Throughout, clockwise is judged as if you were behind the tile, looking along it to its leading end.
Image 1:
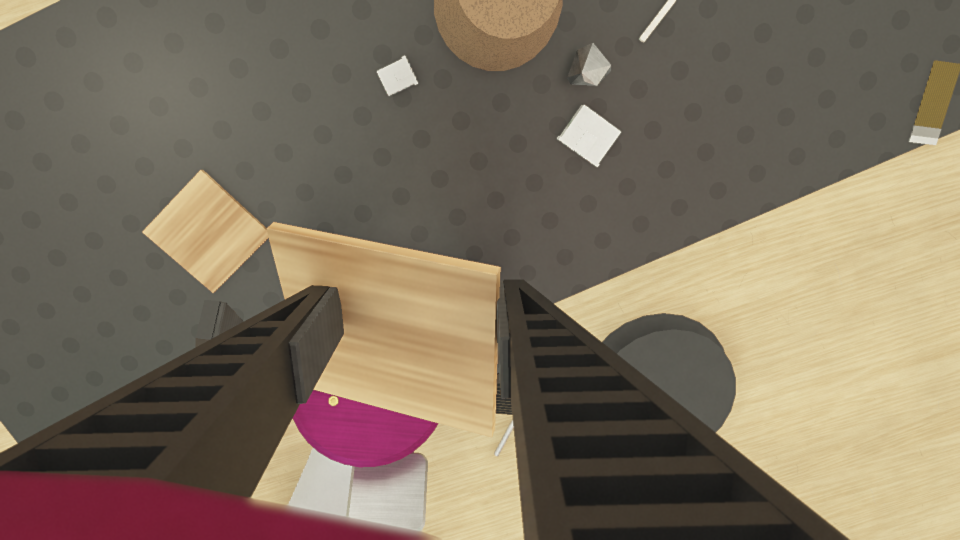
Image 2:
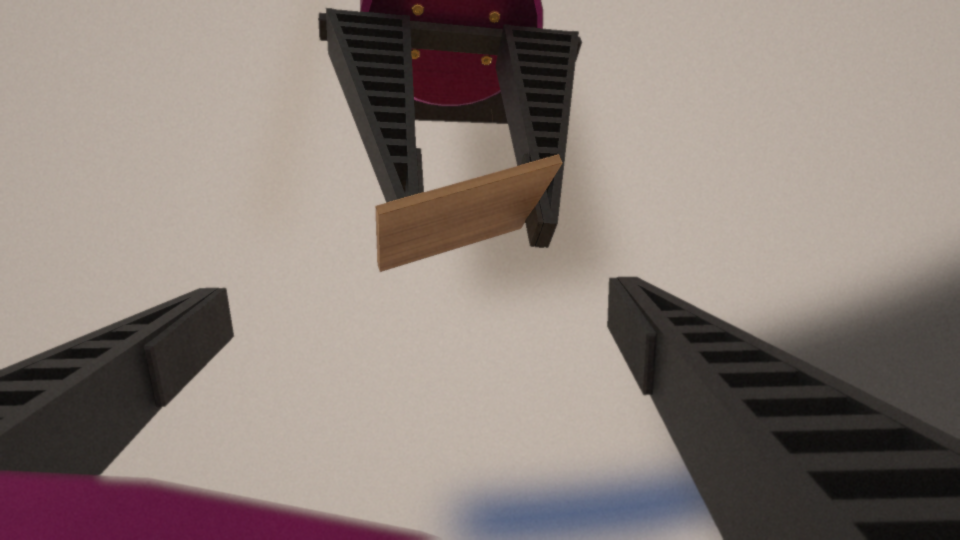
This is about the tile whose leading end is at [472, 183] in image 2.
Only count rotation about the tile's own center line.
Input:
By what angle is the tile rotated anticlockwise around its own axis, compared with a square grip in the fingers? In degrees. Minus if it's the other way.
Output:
-18
